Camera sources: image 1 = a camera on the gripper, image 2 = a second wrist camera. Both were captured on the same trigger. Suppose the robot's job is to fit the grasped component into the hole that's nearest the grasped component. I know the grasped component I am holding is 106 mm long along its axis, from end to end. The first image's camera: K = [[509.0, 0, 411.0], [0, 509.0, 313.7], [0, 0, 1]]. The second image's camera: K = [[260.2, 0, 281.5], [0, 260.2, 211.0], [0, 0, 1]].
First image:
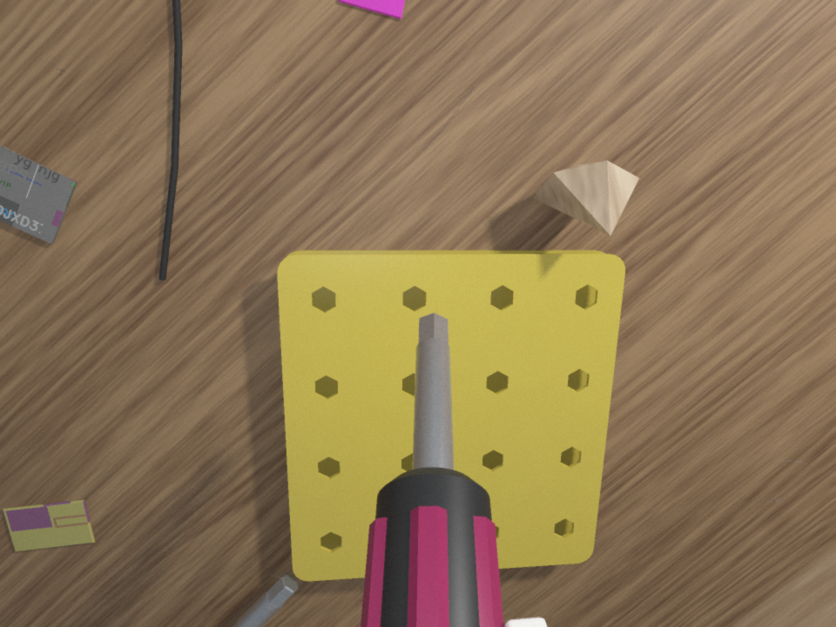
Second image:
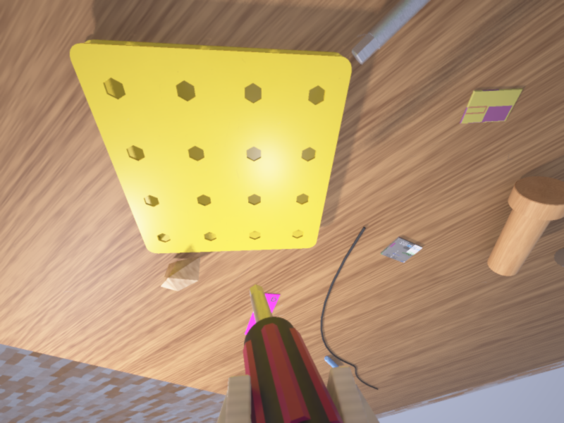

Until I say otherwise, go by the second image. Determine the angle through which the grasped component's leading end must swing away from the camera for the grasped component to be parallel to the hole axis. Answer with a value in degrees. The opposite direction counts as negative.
-31

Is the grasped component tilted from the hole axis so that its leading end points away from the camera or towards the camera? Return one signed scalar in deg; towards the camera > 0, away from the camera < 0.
-31

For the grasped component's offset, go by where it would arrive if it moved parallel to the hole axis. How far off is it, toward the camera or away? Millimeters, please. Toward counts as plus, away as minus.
-3.1 mm

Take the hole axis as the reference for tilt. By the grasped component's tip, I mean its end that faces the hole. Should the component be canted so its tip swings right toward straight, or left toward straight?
Right

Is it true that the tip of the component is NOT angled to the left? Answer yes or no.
no

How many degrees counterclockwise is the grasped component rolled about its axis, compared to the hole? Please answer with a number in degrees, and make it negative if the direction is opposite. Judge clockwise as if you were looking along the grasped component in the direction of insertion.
0
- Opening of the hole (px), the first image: (414, 298)
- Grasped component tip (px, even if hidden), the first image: (433, 322)
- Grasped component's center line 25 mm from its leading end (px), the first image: (433, 395)
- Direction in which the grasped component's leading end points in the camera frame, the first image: [0.03, -0.71, 0.70]
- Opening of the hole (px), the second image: (254, 235)
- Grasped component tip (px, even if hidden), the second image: (256, 290)
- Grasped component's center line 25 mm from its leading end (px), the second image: (261, 310)
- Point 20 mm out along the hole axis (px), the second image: (255, 255)
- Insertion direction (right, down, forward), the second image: [-0.10, -0.64, 0.76]
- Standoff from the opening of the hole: 46.3 mm
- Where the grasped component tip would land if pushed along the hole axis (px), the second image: (254, 238)
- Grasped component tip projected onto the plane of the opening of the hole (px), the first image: (415, 290)

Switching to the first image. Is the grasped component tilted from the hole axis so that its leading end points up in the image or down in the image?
Up

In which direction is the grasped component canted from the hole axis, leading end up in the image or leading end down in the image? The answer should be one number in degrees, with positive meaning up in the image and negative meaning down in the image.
31
